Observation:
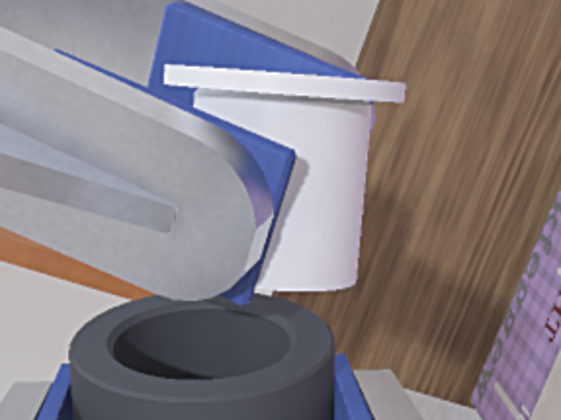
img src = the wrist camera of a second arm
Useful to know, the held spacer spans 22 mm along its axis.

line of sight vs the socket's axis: 66°
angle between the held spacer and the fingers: 73°
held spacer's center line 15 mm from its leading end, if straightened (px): [267, 140]
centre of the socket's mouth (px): [202, 337]
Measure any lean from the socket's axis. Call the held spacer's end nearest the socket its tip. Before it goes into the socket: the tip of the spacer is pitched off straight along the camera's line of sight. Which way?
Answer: Toward the lens
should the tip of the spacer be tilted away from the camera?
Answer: yes
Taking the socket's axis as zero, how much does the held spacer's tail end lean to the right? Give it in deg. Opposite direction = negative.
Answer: 6
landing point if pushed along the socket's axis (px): [270, 339]
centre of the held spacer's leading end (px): [269, 273]
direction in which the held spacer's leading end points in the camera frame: [-0.08, 0.99, 0.13]
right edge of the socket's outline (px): [290, 335]
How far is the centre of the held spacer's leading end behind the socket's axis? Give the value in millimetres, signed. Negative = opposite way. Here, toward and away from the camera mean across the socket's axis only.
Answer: -1.1
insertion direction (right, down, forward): [0.02, 0.95, 0.31]
